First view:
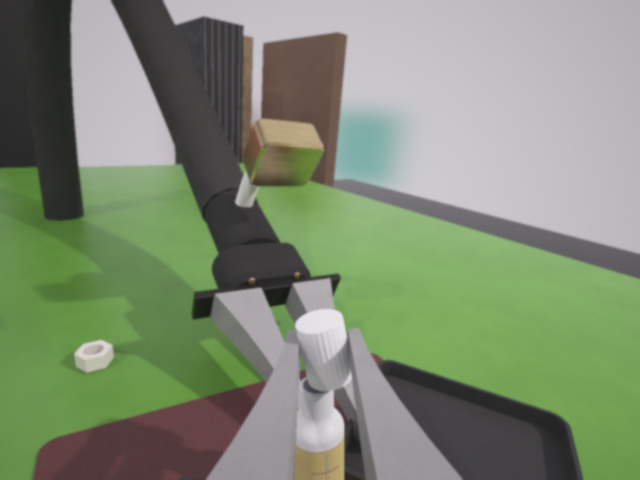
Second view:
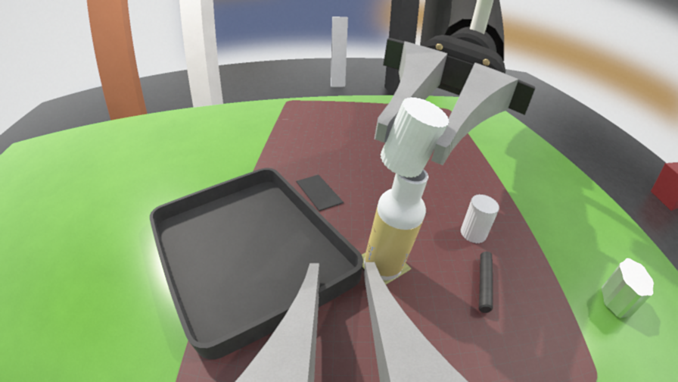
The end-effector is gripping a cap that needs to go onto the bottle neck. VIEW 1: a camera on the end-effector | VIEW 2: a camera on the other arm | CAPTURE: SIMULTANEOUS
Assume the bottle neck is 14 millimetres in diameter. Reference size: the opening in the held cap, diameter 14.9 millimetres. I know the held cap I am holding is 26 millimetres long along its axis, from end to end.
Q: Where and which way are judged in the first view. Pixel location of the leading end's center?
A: (330, 375)

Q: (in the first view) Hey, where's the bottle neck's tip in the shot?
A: (316, 384)

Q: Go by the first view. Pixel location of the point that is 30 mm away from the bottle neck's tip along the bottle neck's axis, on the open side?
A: (315, 319)

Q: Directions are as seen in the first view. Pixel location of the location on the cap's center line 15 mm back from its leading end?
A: (323, 344)

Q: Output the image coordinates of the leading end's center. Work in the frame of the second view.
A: (401, 161)

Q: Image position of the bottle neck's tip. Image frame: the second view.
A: (412, 172)

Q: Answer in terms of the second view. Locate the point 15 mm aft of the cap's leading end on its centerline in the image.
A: (415, 133)

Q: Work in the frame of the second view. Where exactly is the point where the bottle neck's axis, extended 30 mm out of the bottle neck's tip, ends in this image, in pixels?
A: (430, 110)

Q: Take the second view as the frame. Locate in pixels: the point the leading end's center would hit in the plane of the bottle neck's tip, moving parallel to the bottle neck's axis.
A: (400, 168)

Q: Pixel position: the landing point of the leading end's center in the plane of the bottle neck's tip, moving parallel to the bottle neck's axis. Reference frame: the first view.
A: (330, 383)

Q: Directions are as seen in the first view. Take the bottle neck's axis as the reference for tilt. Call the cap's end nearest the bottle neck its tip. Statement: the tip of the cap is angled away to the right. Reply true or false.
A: true

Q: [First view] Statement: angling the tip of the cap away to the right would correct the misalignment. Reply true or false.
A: false

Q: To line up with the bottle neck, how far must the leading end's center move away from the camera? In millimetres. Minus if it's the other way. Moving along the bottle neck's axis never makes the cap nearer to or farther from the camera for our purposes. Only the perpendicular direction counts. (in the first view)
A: -0.4
